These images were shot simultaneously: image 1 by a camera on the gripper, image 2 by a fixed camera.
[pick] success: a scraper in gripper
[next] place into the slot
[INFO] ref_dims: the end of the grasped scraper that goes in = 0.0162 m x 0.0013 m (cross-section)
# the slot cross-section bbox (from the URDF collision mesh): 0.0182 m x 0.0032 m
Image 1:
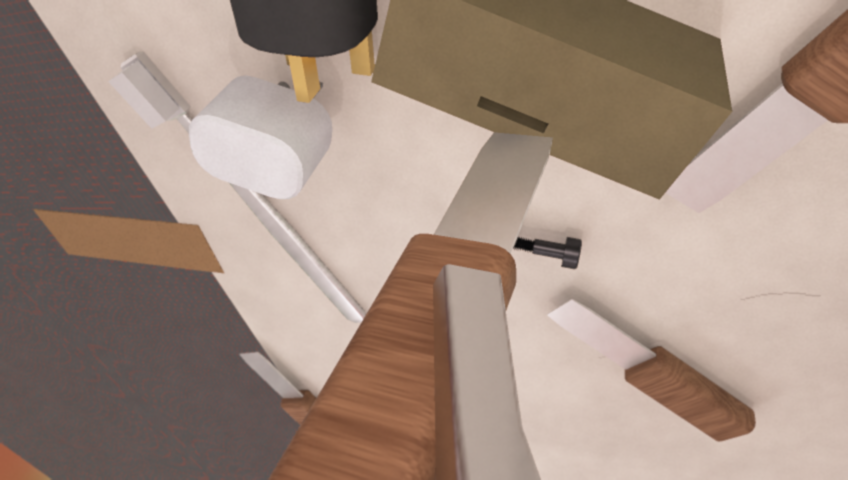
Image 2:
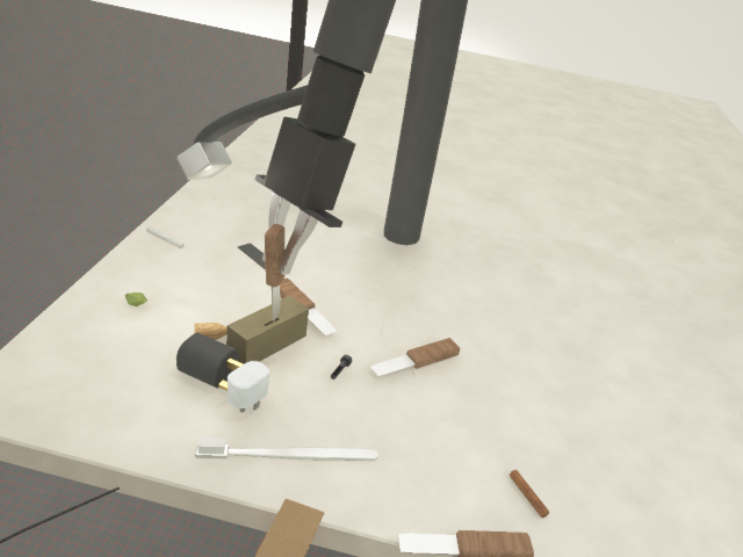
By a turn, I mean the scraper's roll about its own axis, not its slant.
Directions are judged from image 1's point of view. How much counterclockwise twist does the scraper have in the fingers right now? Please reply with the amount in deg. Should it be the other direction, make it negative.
26.6

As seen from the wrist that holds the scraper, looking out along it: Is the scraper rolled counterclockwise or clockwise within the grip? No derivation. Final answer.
counterclockwise

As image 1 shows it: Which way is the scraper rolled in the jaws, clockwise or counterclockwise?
counterclockwise

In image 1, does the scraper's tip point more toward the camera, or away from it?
away

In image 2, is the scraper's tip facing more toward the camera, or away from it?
away

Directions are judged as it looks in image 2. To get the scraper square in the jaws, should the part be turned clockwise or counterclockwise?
clockwise
